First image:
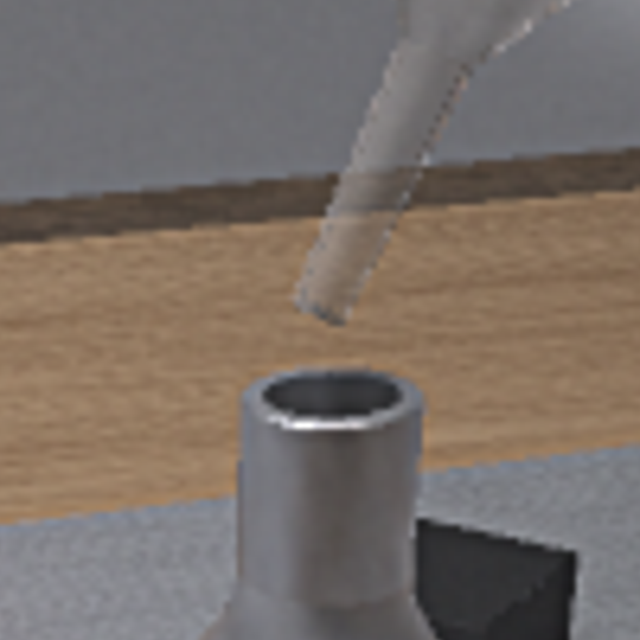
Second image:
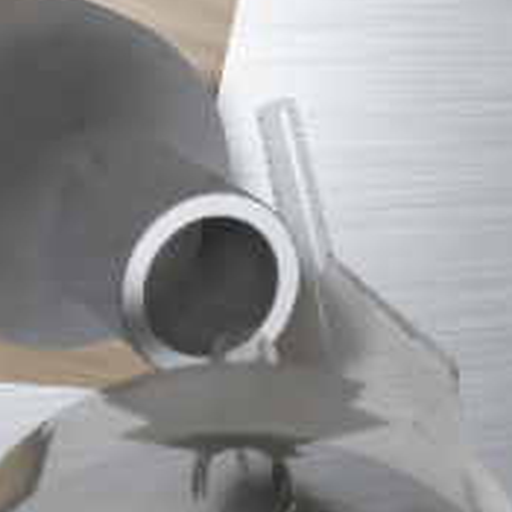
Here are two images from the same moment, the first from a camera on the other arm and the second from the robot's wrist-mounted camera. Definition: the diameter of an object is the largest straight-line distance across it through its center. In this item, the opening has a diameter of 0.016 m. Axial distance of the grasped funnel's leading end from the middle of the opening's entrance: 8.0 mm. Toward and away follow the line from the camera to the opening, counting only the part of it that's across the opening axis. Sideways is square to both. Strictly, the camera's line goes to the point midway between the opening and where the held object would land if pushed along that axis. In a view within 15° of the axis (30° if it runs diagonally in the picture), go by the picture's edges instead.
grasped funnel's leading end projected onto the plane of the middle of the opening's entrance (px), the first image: [314, 381]
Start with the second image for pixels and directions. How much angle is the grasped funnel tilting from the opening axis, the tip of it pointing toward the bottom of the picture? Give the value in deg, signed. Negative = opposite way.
-16.4
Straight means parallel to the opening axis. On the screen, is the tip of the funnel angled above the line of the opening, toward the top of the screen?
Yes
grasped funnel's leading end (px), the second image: [242, 358]
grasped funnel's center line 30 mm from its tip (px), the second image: [241, 484]
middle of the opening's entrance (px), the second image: [212, 287]
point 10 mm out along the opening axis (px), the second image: [252, 315]
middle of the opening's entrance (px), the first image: [332, 394]
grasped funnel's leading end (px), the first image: [317, 314]
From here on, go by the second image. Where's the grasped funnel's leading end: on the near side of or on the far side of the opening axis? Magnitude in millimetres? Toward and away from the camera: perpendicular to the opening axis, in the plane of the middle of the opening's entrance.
far side, 3.4 mm
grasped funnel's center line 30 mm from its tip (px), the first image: [435, 55]
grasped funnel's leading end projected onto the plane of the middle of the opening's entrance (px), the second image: [211, 333]
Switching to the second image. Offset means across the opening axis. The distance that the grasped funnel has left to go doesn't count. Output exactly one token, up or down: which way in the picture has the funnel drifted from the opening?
down
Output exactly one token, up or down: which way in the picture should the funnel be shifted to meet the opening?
up
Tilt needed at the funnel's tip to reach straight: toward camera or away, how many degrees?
Toward, 19.3°
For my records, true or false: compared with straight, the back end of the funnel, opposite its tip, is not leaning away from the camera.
True
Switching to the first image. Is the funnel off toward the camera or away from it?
away
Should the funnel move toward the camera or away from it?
toward
